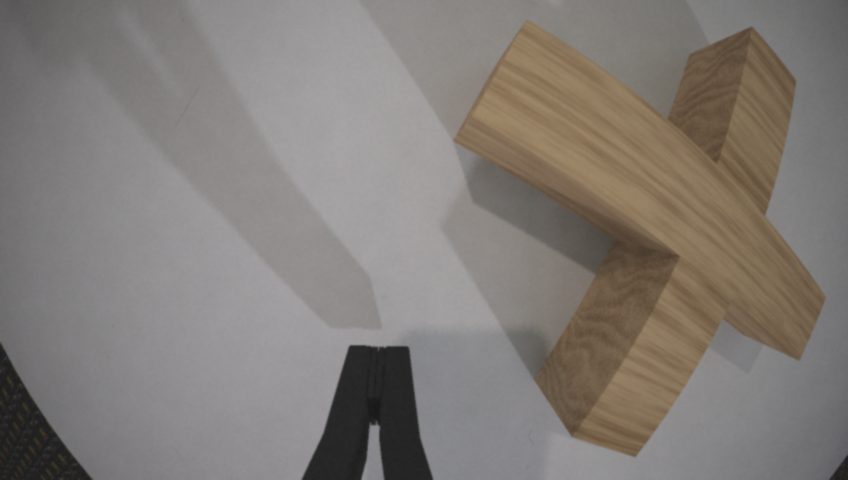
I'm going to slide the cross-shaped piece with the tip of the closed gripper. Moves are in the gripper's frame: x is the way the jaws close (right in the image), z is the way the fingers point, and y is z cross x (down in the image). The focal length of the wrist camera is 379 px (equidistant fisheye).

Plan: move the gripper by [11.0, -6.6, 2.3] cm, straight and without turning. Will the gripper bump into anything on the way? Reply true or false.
true

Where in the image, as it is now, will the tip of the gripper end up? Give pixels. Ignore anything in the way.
[742, 117]
